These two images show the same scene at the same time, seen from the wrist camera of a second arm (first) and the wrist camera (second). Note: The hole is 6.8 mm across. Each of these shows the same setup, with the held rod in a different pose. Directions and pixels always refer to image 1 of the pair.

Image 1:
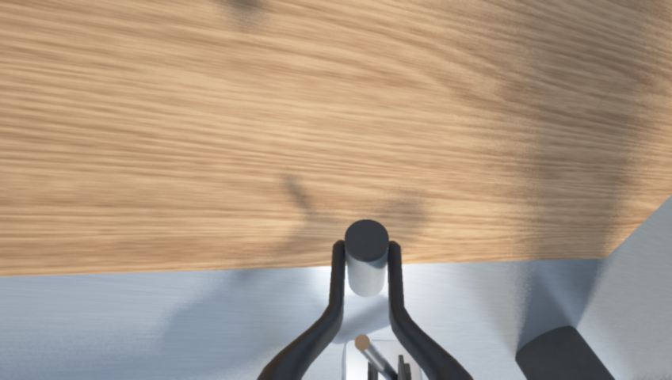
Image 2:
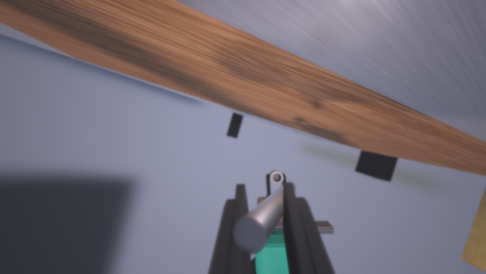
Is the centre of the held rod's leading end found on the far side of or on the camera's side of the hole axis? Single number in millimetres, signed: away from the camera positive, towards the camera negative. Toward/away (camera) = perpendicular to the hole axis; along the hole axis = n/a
-1.3

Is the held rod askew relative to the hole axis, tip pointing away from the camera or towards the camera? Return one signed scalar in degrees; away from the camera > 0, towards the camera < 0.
+1
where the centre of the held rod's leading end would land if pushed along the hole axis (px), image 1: [361, 284]
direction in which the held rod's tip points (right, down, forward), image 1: [-0.32, -0.59, -0.74]

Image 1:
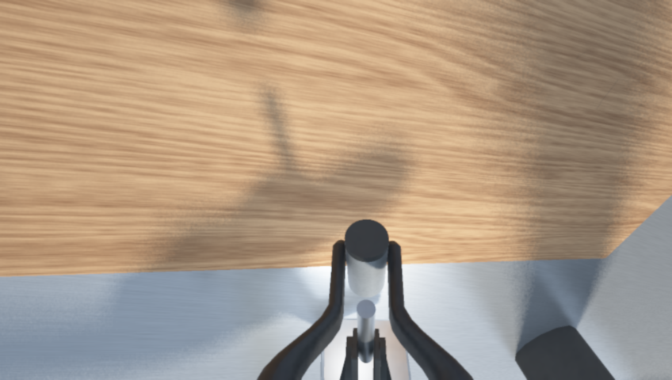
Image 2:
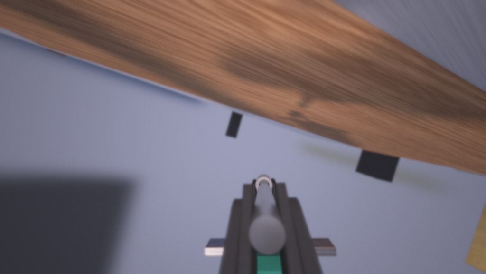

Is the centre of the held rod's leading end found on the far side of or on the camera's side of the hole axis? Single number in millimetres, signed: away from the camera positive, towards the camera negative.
0.0

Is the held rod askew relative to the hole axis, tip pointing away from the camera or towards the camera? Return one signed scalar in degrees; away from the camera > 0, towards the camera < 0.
0
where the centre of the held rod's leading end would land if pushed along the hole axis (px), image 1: [366, 280]
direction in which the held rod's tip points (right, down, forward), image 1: [-0.06, -0.60, -0.80]

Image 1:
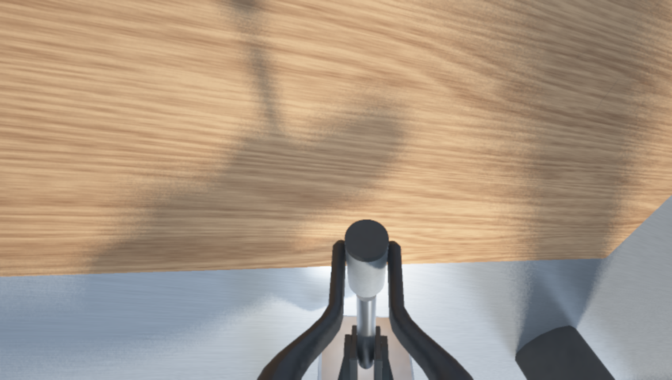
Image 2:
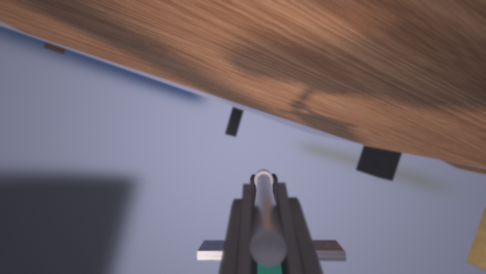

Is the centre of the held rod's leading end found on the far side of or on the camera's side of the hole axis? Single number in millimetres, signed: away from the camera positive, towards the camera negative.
0.0

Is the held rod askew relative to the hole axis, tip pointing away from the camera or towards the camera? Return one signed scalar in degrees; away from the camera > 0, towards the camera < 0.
+6
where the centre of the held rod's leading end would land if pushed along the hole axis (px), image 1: [366, 280]
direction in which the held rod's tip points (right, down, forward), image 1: [-0.05, -0.68, -0.73]

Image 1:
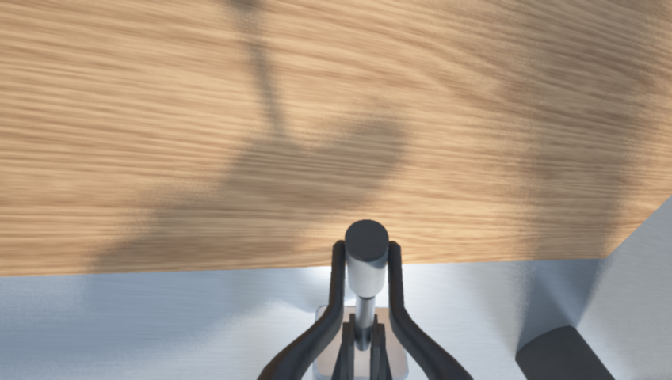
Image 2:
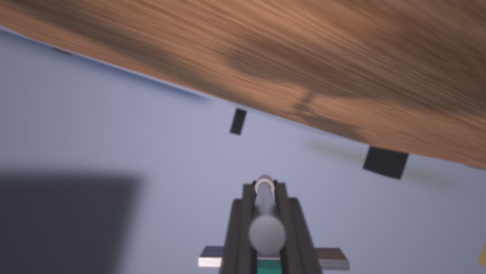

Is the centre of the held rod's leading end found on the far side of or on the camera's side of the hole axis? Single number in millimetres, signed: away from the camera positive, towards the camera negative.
+0.1

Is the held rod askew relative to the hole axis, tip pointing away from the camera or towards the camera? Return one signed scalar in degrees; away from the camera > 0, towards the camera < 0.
-1
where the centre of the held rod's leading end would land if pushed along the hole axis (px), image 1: [366, 279]
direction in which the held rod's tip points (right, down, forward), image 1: [-0.03, -0.59, -0.81]
